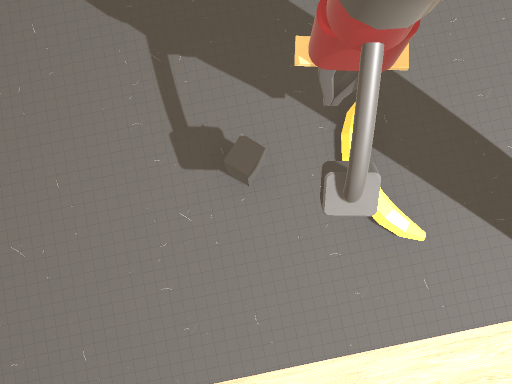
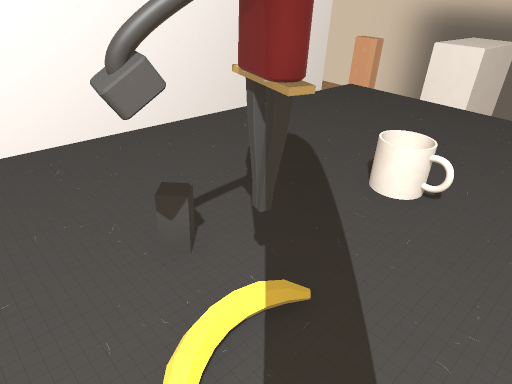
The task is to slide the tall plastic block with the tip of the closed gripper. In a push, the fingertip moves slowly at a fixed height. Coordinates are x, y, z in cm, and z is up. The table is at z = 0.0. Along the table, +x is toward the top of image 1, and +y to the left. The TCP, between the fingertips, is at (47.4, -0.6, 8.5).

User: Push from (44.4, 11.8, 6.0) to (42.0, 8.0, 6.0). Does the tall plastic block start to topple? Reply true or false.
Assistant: true
